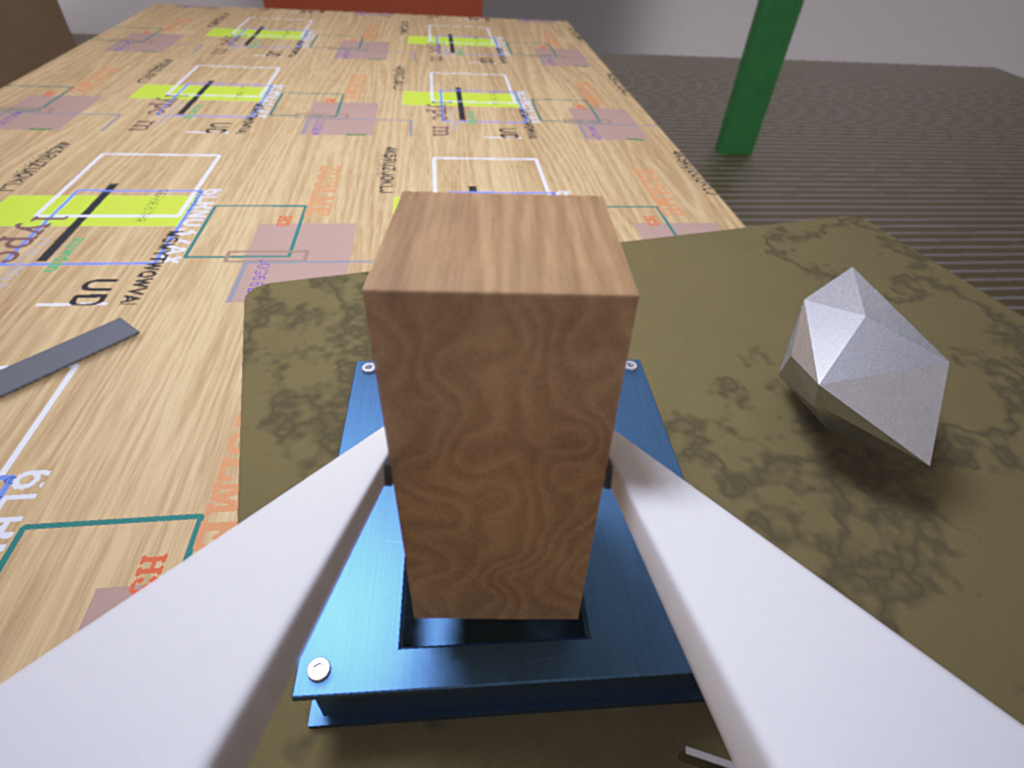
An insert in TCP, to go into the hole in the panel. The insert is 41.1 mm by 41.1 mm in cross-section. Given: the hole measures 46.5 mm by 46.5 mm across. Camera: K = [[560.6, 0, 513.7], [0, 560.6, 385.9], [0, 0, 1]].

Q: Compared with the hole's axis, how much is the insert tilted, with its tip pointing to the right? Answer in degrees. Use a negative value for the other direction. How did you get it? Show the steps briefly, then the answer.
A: Tip at (497,549)
50 mm back along its center line: (499,416)
If it were straight, that would be at (505,427)
The difference has a component of 7.0 px to the left
At about 4.51 px/mm, that's 7.0 / 4.51 = 1.6 mm
Its upper end leans asin(1.6 / 50) = 2° that way, so its tip points to the right
So: 2

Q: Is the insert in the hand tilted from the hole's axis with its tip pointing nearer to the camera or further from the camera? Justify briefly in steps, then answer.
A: Tip at (497,549)
50 mm back along its center line: (499,416)
If it were straight, that would be at (505,427)
The difference has a component of 12.0 px further from the camera
At about 3.28 px/mm, that's 12.0 / 3.28 = 3.7 mm
Its upper end leans asin(3.7 / 50) = 4° that way, so its tip points nearer to the camera
So: Nearer

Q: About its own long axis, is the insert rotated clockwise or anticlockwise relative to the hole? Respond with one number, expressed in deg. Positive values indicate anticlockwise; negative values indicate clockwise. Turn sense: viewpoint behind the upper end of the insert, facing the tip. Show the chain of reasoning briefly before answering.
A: Across its tip, its midline runs from (424,548) to (570,549)
Matched to the hole, that would run from (423,553) to (569,545)
So it's rolled about 4° clockwise
So: -4

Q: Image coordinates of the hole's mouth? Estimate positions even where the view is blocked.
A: (491,556)

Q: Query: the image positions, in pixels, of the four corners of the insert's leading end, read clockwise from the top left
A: (431,491), (564,493), (577,619), (414,618)

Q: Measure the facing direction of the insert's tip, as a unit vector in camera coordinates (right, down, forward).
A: [-0.03, 0.78, 0.63]

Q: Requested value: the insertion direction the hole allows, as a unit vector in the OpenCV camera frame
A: [-0.06, 0.73, 0.68]

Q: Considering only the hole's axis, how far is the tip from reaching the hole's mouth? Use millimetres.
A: 2.3 mm

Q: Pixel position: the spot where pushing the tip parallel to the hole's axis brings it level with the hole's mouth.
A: (497,553)

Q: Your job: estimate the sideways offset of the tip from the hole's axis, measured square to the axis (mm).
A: 1.9

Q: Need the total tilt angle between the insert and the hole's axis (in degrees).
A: 5
